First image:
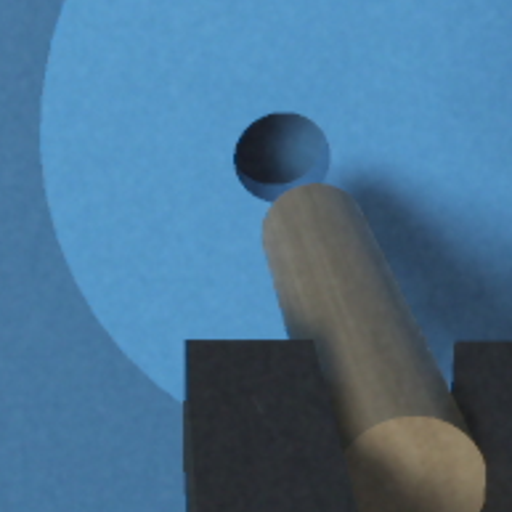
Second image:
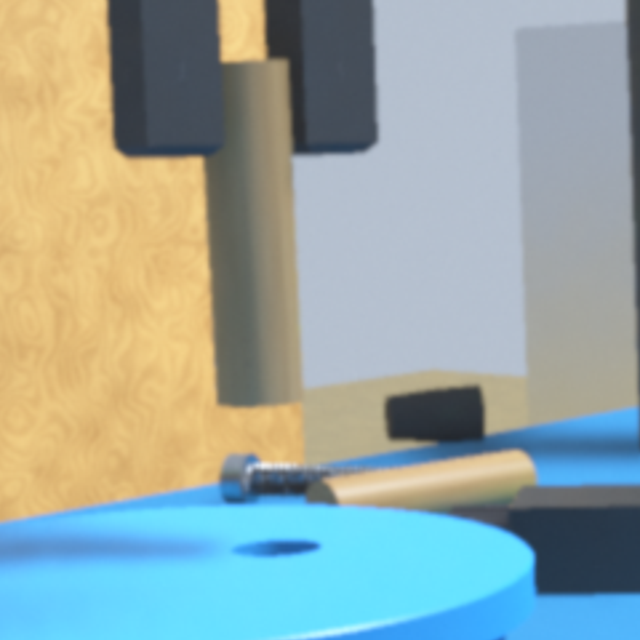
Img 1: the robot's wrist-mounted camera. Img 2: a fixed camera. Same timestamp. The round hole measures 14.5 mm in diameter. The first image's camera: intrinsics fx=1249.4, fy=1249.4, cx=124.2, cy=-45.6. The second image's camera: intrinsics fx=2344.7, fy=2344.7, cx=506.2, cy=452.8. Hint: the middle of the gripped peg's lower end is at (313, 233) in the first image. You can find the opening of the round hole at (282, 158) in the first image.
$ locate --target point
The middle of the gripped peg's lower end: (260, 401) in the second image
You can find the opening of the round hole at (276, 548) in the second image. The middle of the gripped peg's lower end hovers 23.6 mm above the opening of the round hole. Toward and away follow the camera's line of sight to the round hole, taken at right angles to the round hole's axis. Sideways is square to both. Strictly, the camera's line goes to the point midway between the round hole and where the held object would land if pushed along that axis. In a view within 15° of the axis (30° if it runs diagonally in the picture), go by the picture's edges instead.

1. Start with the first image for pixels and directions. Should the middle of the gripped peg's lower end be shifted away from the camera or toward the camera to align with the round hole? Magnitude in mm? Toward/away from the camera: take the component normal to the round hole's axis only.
Toward, 1.6 mm
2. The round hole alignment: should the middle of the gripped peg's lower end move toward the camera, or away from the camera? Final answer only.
Toward
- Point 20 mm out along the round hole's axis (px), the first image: (302, 212)
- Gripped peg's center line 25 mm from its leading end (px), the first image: (349, 328)
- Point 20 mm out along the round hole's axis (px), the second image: (270, 424)
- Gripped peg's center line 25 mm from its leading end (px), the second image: (252, 244)
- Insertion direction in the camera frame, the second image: [0.03, 0.99, 0.15]
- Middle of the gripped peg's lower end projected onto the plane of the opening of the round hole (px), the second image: (267, 547)
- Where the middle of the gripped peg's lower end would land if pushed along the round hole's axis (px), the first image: (288, 166)
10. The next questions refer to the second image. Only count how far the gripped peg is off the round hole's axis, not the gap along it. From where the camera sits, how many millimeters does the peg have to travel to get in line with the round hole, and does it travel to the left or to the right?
1.4 mm, to the right
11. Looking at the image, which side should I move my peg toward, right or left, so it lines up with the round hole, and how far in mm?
Right, 1.4 mm
